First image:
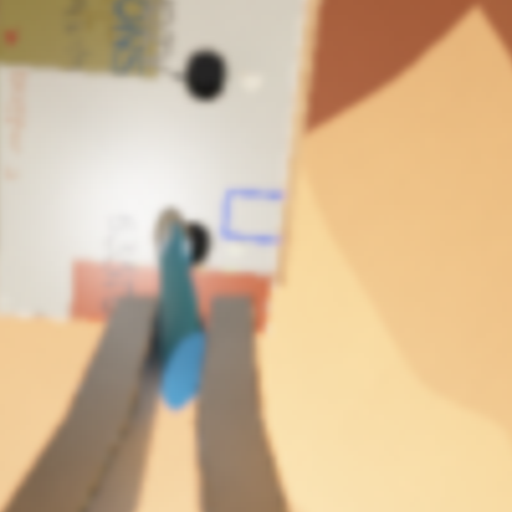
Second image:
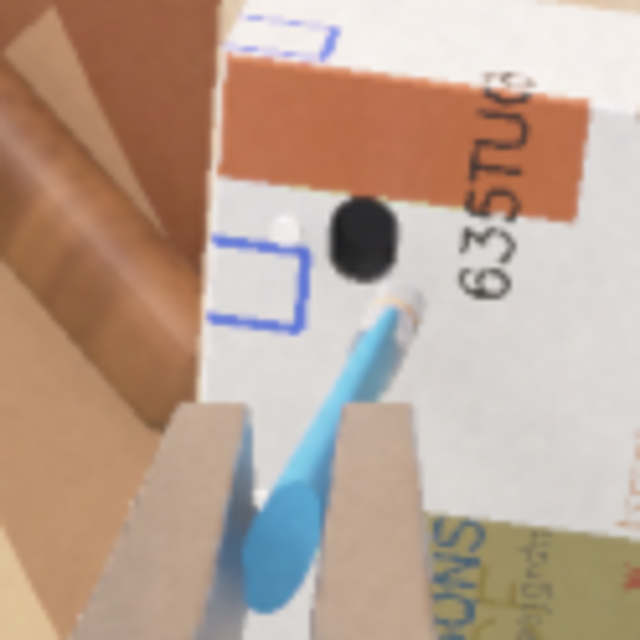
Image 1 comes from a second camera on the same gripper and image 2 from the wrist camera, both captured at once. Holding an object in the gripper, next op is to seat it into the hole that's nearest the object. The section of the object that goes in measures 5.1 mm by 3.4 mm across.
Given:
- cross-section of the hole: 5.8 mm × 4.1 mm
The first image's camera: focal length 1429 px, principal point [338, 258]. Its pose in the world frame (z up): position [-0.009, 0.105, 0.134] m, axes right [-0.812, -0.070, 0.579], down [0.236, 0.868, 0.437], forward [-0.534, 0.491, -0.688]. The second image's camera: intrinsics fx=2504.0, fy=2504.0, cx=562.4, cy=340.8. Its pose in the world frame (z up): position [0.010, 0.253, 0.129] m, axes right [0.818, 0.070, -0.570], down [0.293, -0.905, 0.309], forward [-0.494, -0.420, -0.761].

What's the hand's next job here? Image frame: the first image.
Swing the object's rear end 5.8° left, pivoting on its tip. Turn it 12.6° counterclockwise, as seen from its rear end. Move the object 2.9 mm right and 3.7 mm to the far side. Then push it straight in.
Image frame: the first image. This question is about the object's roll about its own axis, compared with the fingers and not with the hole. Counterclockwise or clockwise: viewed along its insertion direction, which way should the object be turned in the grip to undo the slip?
It should be turned counterclockwise in the grip.
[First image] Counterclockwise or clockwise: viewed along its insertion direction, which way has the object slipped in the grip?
It has slipped clockwise in the grip.
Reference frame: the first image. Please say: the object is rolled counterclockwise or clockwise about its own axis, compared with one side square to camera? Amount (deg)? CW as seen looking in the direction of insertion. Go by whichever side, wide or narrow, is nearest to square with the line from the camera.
Can't tell exactly from this view: probably between 43.0° clockwise and 11.0° clockwise. I'd look again from closer, or from another side.
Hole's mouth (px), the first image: [191, 244]
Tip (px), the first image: [168, 224]
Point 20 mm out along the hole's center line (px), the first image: [185, 330]
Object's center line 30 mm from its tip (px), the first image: [185, 365]
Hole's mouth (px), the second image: [363, 240]
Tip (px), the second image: [396, 312]
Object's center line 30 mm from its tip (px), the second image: [286, 536]
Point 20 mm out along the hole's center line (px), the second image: [323, 378]
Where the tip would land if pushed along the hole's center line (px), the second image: [401, 295]
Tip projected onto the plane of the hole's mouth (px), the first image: [169, 214]
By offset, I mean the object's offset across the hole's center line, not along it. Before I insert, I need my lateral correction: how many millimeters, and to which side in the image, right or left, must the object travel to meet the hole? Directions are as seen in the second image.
3.4 mm, left
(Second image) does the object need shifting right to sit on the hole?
no
